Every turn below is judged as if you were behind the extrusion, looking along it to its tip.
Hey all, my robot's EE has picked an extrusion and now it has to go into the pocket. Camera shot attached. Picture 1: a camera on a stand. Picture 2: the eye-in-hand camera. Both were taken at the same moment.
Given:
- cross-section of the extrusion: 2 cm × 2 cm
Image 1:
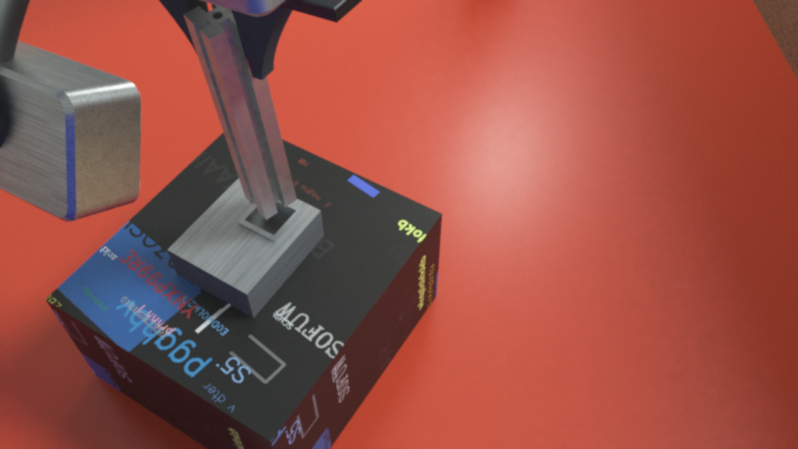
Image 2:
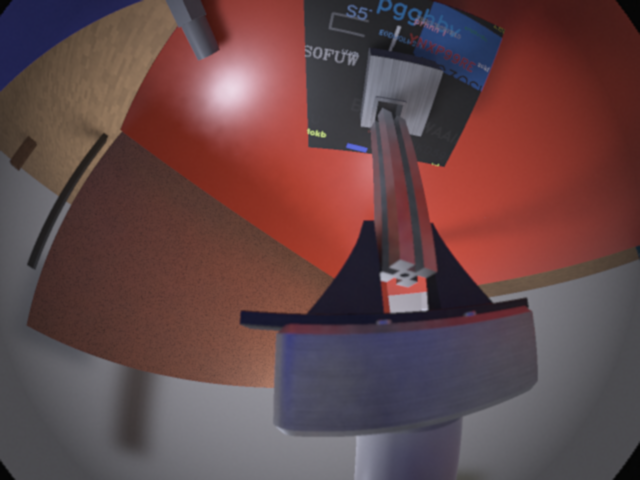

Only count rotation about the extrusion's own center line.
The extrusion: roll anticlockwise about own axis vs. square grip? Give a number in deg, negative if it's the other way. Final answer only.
-19
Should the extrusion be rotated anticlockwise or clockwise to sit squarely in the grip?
Anticlockwise
